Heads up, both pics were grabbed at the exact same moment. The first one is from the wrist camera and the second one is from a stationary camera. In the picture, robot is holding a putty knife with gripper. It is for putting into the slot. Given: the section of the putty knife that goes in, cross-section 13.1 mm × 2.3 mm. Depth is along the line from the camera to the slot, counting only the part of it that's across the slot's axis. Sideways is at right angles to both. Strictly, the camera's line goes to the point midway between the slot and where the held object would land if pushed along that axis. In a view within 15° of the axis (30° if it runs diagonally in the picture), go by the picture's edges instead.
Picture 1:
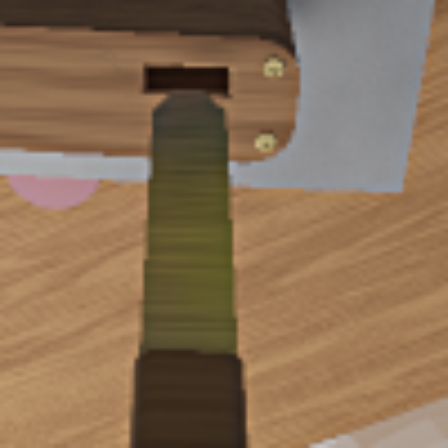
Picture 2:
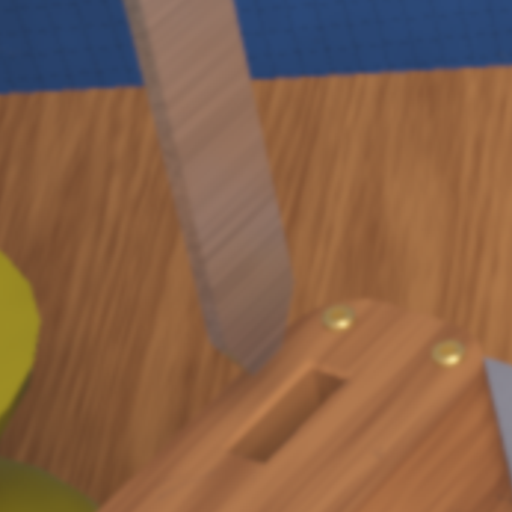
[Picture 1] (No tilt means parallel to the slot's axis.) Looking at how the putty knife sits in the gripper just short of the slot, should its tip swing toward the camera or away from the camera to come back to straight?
Its tip should swing 4° away from the camera.
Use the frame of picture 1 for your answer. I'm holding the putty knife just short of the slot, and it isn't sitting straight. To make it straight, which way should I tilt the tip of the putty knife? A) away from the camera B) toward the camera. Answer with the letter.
A
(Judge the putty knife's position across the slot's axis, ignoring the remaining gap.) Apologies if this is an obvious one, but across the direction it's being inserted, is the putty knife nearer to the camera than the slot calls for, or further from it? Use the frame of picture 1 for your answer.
nearer
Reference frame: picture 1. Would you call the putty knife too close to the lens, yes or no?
Yes
